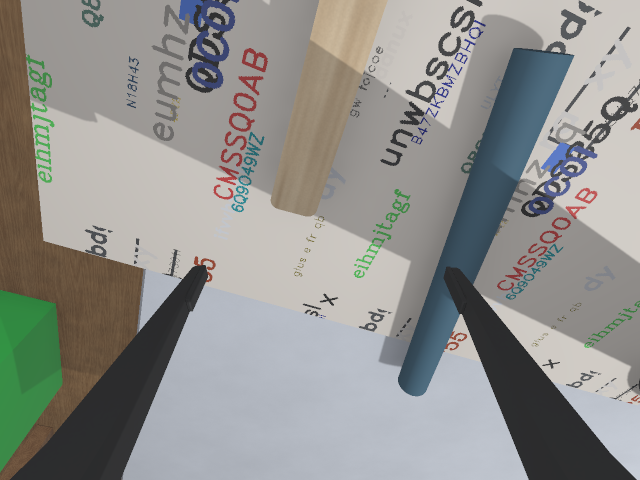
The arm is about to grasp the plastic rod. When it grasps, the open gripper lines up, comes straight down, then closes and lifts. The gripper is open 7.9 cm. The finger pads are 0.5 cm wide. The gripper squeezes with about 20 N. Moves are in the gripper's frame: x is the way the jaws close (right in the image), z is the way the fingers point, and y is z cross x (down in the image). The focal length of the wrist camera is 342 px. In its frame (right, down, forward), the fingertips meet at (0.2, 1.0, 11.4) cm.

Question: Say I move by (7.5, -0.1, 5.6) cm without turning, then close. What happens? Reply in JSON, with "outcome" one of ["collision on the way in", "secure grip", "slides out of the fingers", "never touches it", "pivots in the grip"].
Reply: {"outcome": "secure grip"}

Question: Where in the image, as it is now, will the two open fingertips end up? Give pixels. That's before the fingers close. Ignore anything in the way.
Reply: (401, 194) and (573, 194)

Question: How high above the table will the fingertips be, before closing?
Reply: 0.8 cm

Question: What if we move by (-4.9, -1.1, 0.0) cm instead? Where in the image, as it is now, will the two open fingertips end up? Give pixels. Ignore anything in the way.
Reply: (47, 243) and (294, 244)

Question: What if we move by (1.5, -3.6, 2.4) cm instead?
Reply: (253, 141) and (492, 142)
